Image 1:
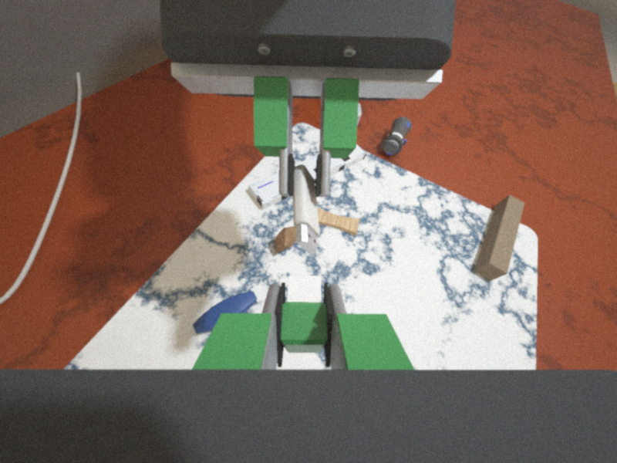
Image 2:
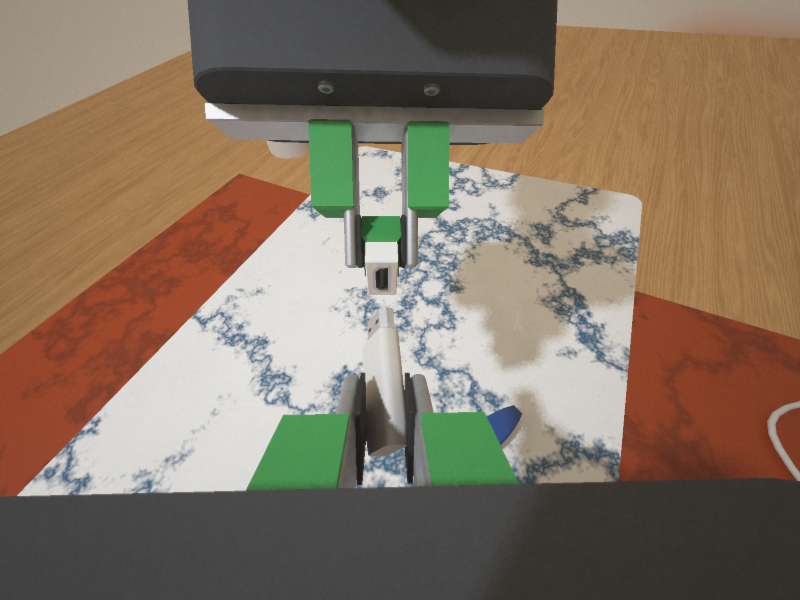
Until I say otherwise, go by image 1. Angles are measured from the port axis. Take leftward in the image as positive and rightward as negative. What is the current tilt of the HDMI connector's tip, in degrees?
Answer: -3°
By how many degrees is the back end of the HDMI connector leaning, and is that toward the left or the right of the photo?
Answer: 3°, toward the left.
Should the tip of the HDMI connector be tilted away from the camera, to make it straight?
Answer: No
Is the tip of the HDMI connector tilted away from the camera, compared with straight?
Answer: Yes
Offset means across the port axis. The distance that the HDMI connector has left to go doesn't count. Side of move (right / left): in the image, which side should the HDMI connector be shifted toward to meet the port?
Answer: Left
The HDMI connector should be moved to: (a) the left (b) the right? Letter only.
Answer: a
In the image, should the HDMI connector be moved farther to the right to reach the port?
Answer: No
